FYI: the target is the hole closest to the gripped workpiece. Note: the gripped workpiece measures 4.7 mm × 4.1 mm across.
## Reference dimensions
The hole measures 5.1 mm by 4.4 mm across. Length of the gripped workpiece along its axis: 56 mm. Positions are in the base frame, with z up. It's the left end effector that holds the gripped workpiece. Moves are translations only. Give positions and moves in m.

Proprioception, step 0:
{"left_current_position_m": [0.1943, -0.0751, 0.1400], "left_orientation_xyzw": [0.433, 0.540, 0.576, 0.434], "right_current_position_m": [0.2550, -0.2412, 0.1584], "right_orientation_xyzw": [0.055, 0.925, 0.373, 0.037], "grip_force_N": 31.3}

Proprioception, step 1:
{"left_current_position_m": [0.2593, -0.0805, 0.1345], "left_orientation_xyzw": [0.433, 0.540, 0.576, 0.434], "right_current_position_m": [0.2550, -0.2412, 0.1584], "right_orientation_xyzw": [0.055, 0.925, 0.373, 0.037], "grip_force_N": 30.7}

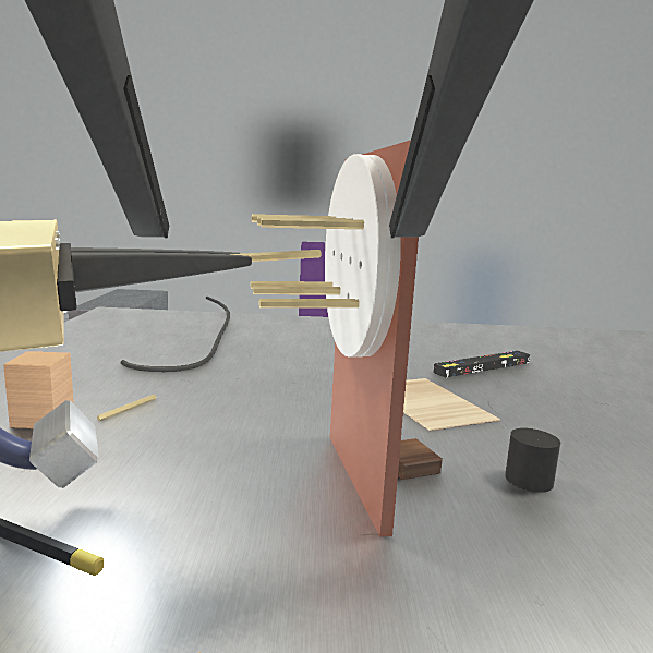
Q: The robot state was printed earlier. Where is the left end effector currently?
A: [0.2593, -0.0805, 0.1345]
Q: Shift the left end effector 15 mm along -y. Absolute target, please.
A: [0.2593, -0.0955, 0.1345]
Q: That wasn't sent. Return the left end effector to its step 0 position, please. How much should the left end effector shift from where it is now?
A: [-0.0650, 0.0054, 0.0055]
